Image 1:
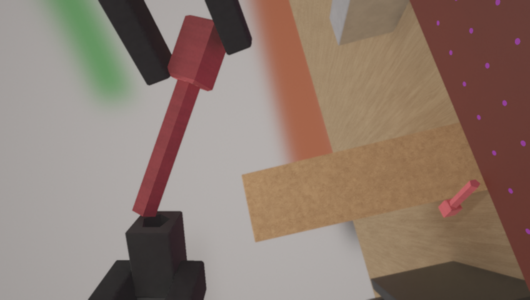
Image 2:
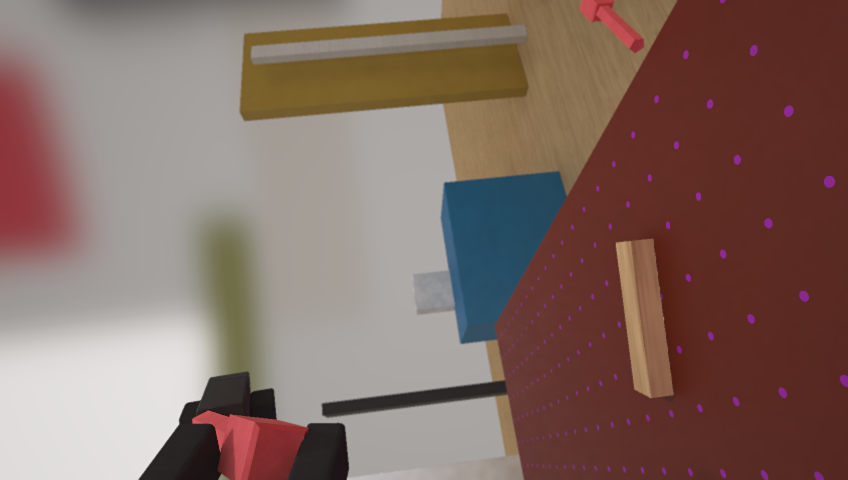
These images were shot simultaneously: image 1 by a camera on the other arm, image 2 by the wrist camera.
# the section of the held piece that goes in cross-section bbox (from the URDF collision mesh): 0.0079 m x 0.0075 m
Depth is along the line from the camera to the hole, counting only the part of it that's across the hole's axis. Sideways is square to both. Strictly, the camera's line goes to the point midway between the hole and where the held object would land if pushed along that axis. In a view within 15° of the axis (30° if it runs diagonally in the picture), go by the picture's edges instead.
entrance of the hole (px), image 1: [155, 221]
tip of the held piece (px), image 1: [144, 212]
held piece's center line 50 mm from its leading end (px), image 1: [191, 75]
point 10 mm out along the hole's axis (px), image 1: [151, 194]
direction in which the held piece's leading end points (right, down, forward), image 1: [-0.34, 0.94, 0.03]
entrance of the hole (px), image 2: [222, 428]
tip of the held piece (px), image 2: [204, 424]
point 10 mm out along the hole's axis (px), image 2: [218, 443]
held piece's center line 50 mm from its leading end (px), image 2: [250, 444]
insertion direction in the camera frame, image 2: [-0.30, -0.07, 0.95]
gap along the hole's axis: 1.6 mm
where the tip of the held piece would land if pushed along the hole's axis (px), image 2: [205, 422]
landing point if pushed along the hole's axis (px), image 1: [144, 216]

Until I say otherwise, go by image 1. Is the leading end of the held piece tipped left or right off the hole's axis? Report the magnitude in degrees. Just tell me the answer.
left, 24°

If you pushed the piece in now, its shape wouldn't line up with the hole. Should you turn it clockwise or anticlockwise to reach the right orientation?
Turn it anticlockwise.

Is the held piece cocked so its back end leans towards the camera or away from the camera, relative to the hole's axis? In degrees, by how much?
away, 5°

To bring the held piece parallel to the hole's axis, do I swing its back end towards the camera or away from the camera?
towards

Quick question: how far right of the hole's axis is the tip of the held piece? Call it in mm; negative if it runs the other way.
-3.1

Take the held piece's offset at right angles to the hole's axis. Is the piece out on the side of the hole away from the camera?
Yes

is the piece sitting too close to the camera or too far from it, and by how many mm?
too far from the camera, 4.8 mm
